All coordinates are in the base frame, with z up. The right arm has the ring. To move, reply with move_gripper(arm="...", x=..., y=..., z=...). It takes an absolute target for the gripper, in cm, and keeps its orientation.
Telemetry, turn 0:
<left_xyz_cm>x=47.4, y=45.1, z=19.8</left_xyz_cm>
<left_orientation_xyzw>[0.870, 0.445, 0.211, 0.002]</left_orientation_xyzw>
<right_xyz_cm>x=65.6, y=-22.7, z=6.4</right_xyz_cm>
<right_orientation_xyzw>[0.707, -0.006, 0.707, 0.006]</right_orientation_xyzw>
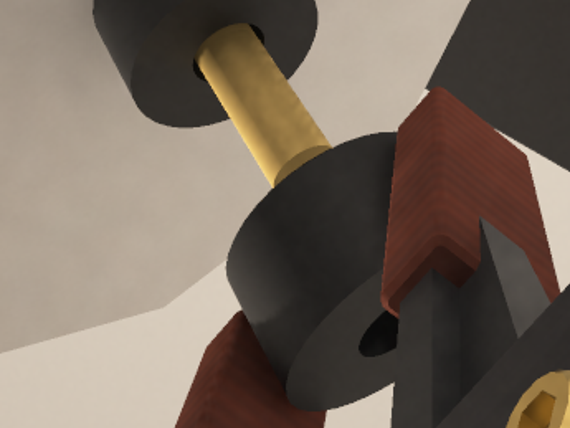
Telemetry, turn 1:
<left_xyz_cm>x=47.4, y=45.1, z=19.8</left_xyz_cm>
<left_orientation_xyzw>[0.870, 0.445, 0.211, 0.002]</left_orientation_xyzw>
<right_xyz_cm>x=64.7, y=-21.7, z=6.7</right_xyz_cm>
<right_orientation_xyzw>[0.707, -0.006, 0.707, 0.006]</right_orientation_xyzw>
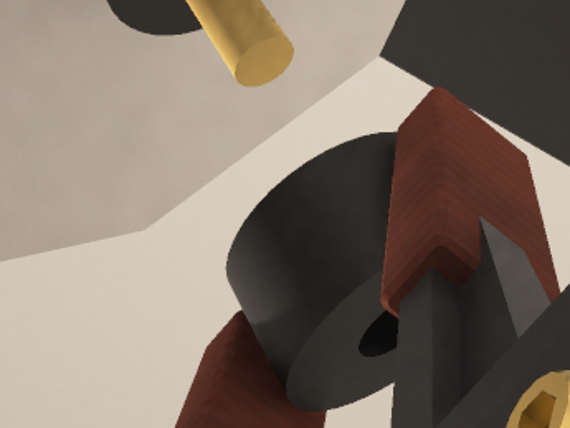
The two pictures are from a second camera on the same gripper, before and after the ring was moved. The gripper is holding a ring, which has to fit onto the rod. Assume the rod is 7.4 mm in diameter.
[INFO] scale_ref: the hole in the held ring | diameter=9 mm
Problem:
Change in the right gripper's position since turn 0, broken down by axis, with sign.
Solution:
x=-0.9, y=1.0, z=0.3
